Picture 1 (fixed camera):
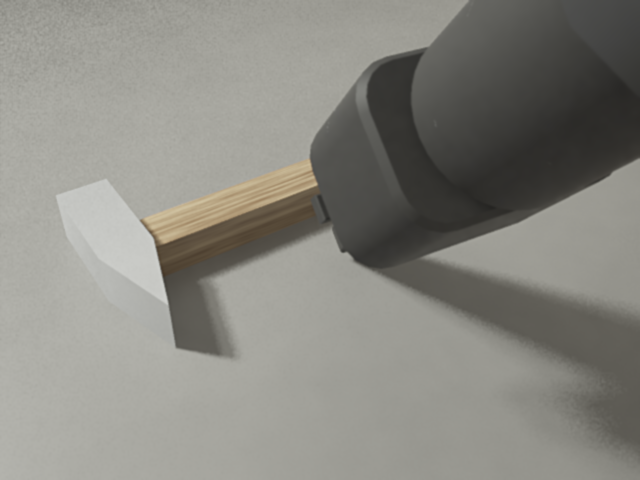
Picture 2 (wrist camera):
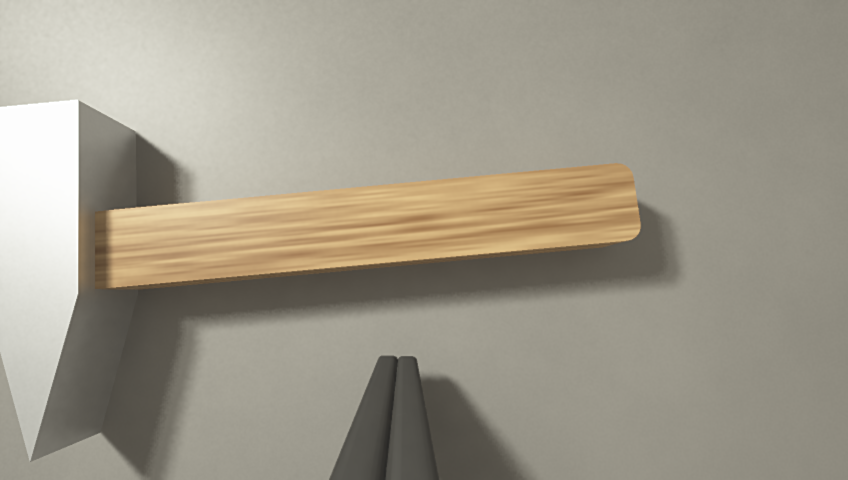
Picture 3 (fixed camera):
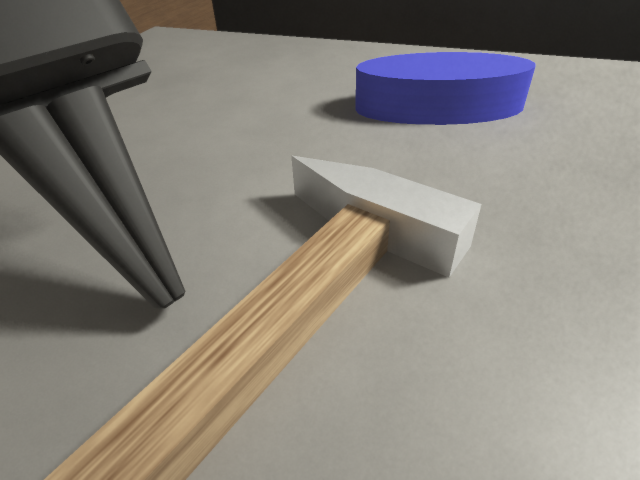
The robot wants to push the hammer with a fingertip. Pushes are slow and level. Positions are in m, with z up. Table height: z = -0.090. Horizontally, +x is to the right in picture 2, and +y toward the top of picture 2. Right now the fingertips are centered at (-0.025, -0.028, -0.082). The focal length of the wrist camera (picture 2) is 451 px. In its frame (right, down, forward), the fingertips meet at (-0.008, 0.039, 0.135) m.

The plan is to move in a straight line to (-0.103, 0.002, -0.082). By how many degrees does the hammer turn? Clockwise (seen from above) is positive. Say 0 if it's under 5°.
-10

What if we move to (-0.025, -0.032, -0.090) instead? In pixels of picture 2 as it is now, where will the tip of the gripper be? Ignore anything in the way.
(400, 377)
